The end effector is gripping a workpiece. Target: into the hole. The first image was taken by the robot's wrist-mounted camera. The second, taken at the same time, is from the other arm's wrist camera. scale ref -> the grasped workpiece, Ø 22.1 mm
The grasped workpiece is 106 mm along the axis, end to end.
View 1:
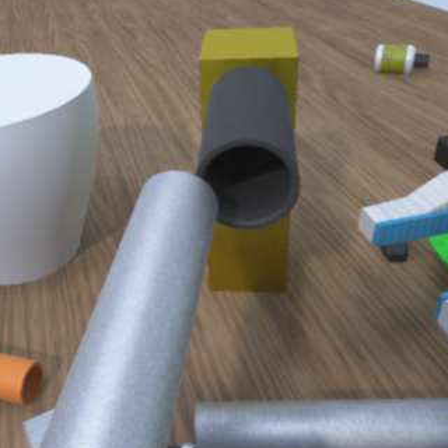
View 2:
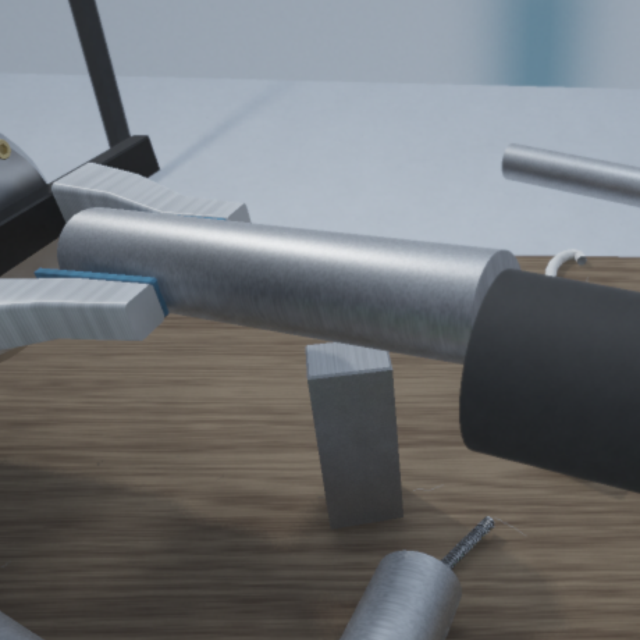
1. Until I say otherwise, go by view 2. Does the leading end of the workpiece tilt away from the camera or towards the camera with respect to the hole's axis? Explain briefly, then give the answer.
Leading end at (499, 310)
50 mm back along its center line: (285, 280)
If it were straight, that would be at (266, 263)
The difference has a component of 19.6 px away from the camera
At about 2.88 px/mm, that's 19.6 / 2.88 = 6.8 mm
Its back end leans asin(6.8 / 50) = 8° that way, so its leading end points towards the camera
Answer: Towards

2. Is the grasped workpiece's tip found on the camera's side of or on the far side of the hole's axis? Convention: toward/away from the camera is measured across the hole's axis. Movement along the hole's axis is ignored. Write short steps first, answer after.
View 2: leading end at (499, 310), hole at (494, 360)
View 1: leading end at (179, 203), hole at (246, 186)
Let g be the gap along the axis, d the offset away from view 2's camera, and s the offset downward in view 2
s ≈ -8.6 mm
In view 2 it looks 1.2 mm out along the axis: 0.96 g - 0.28 d - 0.01 s = 1.2
In view 1 it looks -18.7 mm across the axis (right is positive): -0.84 d + 0.55 s = -18.7
Solving: g = 6.0 mm, d = 16.6 mm
Answer: Far side

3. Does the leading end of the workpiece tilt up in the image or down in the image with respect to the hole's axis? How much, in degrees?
3° up
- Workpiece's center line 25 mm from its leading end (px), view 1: (159, 266)
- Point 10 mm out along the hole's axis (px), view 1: (246, 205)
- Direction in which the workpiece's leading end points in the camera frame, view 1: [0.21, -0.62, 0.76]
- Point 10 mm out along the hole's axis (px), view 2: (437, 347)
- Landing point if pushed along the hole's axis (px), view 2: (530, 316)
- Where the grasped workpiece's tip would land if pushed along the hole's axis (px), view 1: (181, 191)

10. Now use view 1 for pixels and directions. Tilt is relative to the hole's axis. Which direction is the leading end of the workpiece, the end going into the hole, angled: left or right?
right

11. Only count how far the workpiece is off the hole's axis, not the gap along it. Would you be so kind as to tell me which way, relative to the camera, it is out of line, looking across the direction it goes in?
Away from the camera
